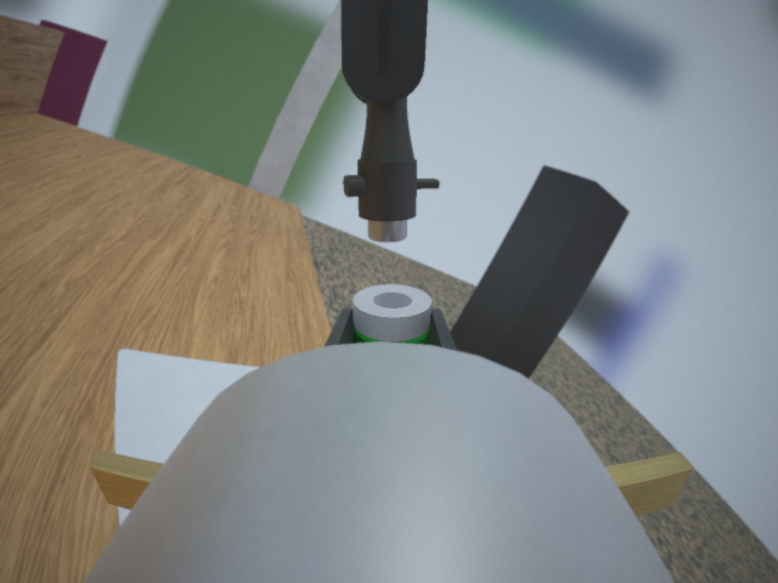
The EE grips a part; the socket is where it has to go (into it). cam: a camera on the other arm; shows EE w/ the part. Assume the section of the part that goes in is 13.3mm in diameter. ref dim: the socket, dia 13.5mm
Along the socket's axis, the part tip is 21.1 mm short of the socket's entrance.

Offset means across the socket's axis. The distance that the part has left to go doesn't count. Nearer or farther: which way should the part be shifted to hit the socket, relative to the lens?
Nearer
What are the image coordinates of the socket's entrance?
(392,299)
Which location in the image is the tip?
(387,237)
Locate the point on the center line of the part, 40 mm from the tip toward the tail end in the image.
(386,118)
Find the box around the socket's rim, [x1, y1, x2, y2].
[373, 291, 411, 307]
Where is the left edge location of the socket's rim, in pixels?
(373,299)
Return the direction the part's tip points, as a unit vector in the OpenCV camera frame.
[0.00, 0.91, 0.41]
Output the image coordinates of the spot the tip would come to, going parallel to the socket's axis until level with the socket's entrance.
(386,294)
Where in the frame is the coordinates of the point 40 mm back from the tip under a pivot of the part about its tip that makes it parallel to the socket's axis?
(390,118)
